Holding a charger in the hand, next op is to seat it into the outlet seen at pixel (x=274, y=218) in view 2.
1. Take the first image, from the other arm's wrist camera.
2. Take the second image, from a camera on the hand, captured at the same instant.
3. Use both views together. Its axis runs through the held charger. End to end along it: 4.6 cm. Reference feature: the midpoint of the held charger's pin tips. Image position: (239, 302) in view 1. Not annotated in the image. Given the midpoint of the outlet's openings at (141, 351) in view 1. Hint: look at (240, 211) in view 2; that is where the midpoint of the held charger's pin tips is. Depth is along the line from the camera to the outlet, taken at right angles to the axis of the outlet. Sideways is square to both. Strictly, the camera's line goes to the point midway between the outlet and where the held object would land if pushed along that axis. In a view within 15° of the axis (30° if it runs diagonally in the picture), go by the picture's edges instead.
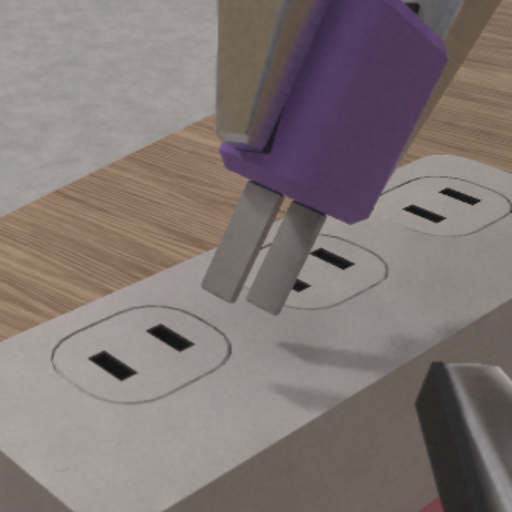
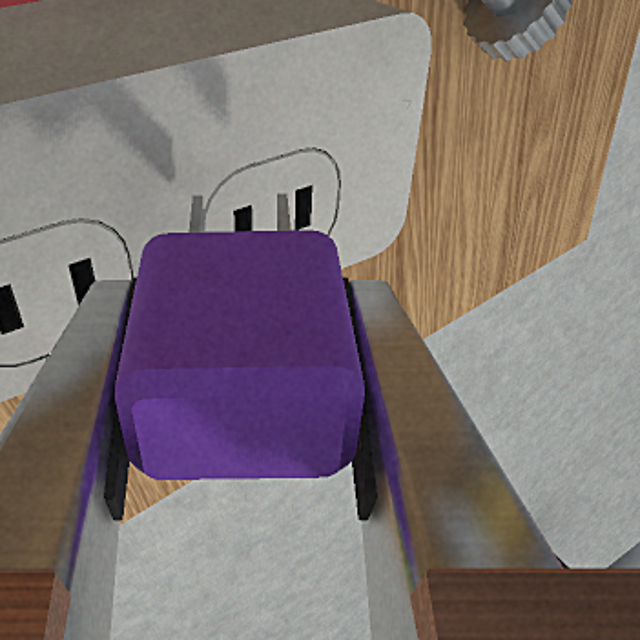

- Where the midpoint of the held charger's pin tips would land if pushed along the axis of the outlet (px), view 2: (212, 188)

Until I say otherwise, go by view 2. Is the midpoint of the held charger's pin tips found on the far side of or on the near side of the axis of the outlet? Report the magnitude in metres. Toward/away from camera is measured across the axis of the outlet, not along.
Near side, 0.0150 m

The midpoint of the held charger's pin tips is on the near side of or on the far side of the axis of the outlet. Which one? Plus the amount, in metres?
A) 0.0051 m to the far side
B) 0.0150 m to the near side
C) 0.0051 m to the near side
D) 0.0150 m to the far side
B

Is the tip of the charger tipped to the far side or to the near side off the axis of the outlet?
Far side

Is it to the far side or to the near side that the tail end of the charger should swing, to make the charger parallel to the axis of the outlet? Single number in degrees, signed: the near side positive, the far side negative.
-21
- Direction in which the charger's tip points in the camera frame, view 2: [0.00, -0.66, 0.75]
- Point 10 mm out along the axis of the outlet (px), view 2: (306, 243)
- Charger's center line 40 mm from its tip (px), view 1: (360, 48)
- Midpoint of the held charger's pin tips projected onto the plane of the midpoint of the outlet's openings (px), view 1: (234, 349)
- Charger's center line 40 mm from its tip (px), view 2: (240, 398)

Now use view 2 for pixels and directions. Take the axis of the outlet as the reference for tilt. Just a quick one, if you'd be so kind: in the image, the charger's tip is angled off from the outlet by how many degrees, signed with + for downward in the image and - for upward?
-22°

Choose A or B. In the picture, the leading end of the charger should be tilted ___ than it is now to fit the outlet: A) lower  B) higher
A
